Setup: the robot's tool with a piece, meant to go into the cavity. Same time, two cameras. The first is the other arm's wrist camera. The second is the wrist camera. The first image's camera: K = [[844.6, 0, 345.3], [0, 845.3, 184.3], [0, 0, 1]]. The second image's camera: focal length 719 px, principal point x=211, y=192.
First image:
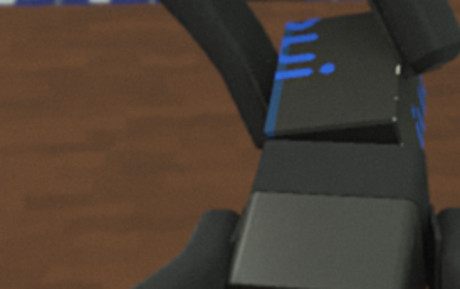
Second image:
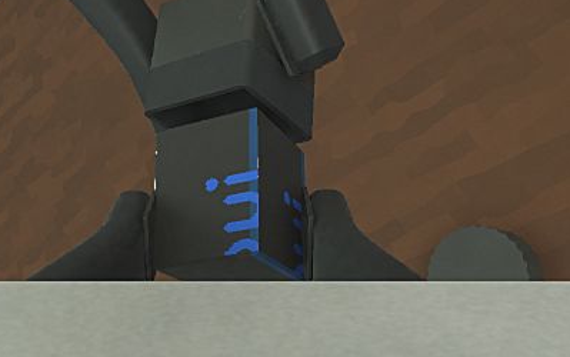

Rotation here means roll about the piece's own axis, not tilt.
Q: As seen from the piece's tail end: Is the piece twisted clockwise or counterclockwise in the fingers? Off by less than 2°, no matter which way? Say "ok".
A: counterclockwise
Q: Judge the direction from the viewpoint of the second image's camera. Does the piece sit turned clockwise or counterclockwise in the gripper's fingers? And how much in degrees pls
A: 26° counterclockwise
